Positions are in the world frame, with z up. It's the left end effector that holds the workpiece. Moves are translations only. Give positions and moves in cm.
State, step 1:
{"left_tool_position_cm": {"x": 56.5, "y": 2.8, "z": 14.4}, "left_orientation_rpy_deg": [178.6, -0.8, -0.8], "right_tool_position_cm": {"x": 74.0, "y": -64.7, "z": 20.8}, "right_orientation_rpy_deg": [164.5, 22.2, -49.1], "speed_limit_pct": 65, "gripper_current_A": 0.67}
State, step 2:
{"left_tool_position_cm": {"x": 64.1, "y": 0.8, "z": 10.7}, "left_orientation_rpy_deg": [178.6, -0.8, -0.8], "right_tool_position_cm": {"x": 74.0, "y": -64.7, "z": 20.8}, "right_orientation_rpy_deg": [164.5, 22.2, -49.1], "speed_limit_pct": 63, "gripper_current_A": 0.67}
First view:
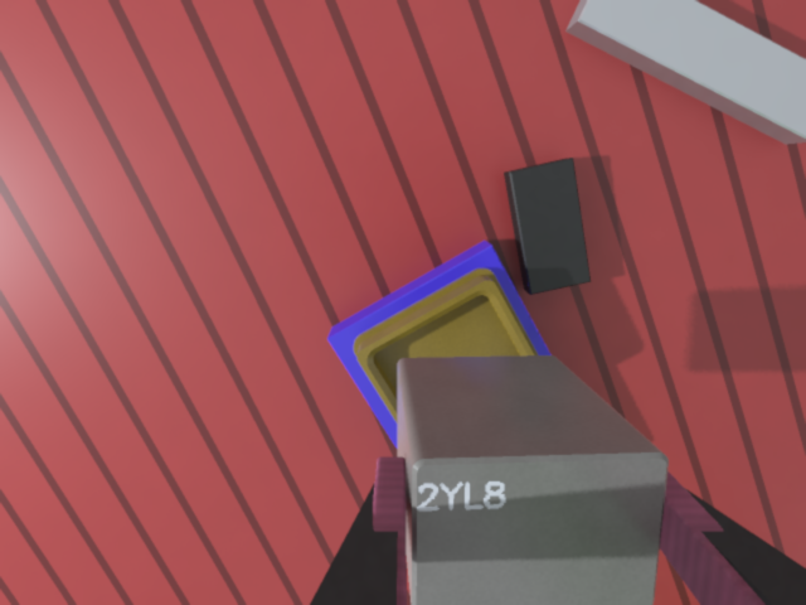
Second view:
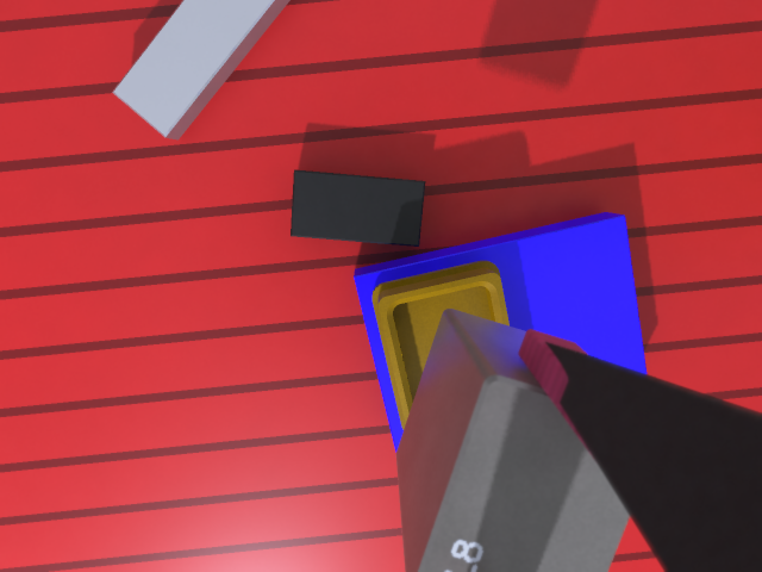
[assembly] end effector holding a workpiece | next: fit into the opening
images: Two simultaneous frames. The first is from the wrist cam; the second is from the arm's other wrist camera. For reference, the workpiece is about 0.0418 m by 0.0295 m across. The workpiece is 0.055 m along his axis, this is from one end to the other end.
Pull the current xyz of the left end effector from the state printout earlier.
{"x": 64.1, "y": 0.8, "z": 10.7}
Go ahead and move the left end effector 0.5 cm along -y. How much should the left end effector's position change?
{"x": 0.0, "y": -0.5, "z": 0.0}
